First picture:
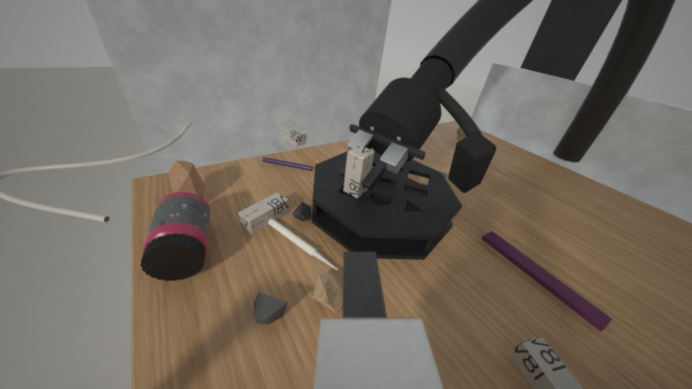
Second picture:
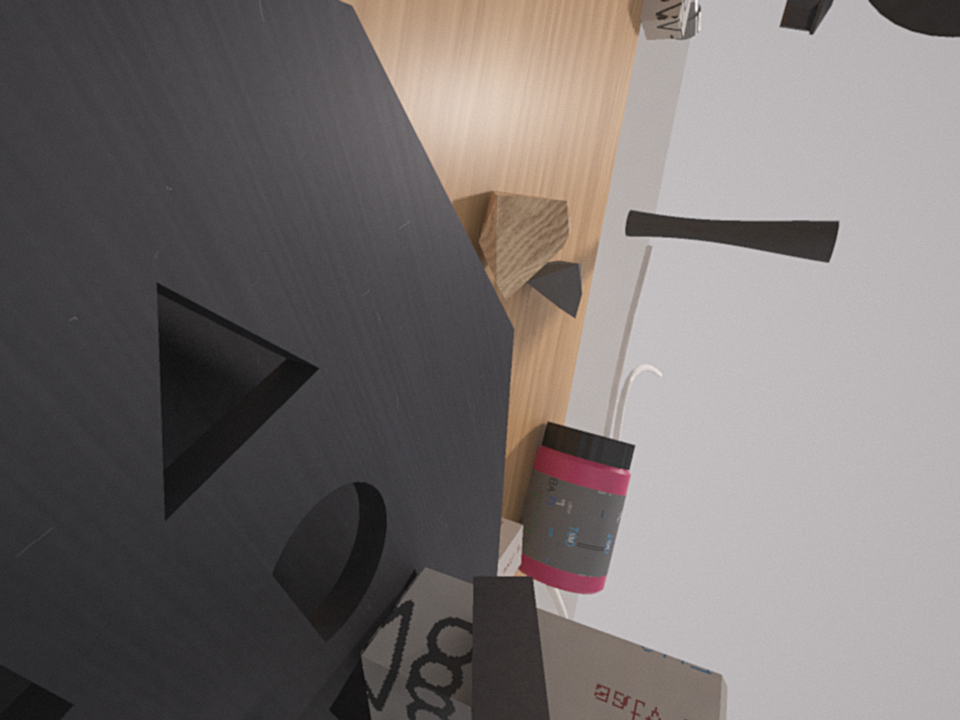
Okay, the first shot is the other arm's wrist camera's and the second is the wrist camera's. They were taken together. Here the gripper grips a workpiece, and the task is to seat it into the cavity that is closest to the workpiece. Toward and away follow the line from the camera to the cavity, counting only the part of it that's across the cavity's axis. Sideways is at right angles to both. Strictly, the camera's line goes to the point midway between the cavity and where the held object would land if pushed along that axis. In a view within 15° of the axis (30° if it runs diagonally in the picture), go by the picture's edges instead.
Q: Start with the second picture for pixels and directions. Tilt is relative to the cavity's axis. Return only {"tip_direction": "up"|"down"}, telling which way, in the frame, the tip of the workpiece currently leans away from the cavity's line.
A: {"tip_direction": "down"}

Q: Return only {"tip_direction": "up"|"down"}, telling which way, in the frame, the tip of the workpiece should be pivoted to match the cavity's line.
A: {"tip_direction": "up"}

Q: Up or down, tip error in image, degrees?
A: Down 4°

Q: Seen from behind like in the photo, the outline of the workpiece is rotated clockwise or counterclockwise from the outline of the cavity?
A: clockwise

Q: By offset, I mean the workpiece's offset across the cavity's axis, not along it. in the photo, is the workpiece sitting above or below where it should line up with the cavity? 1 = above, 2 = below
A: 1

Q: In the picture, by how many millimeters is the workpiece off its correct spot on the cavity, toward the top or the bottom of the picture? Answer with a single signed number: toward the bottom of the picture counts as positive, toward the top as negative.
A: -2 mm

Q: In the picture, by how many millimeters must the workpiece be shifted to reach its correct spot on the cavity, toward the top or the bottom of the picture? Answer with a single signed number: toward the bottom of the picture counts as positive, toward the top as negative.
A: +2 mm

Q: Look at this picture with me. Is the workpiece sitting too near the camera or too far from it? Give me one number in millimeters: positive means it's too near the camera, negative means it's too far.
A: +4 mm
